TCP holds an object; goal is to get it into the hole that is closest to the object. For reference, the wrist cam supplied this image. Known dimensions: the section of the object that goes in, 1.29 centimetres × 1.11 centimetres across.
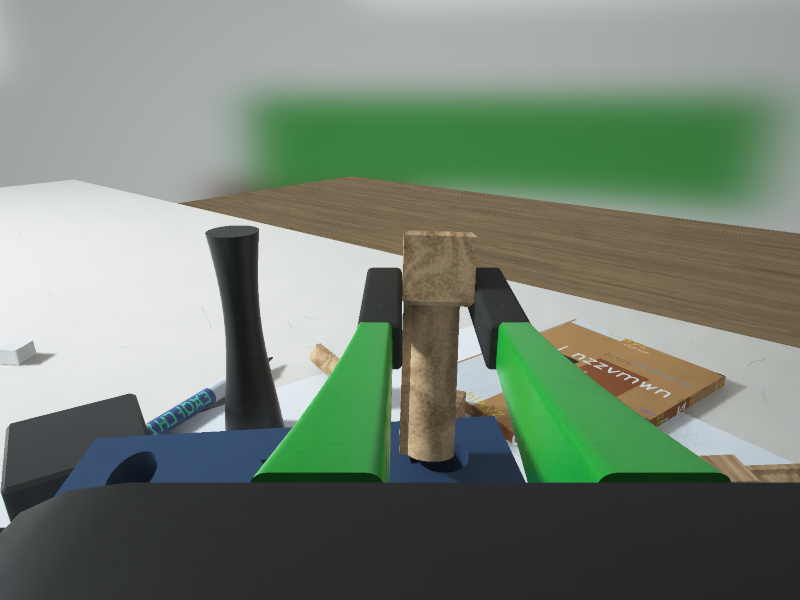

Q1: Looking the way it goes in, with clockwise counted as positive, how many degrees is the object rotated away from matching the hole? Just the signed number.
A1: +5.7
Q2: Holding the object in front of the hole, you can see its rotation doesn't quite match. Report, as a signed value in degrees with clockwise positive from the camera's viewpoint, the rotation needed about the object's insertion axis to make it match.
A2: -5.7 degrees
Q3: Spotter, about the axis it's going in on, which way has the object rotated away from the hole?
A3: Clockwise
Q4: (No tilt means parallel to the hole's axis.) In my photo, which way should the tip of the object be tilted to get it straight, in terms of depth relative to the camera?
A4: Away from the camera
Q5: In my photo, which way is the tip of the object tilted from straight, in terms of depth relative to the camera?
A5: Toward the camera
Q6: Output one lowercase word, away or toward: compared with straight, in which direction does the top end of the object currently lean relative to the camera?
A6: away
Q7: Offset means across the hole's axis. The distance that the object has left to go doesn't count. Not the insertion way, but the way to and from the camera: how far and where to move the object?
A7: 4.2 mm farther from the camera
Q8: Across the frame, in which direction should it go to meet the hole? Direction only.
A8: right
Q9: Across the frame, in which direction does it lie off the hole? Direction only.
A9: left
